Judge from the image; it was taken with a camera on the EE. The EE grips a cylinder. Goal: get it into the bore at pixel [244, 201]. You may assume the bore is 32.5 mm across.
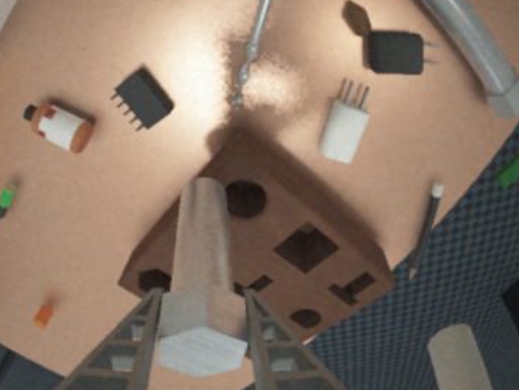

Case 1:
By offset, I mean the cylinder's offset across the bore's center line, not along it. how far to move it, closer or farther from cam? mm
farther, 7.8 mm

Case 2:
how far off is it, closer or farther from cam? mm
closer, 7.8 mm

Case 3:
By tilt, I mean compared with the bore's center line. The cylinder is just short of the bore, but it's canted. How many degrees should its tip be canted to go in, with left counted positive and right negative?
-8.5°

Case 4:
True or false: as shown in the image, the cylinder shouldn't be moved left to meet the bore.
True

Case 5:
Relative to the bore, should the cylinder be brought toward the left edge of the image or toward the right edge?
It should be brought toward the right edge.

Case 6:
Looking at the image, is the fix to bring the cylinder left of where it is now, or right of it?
The fix is to bring it right.
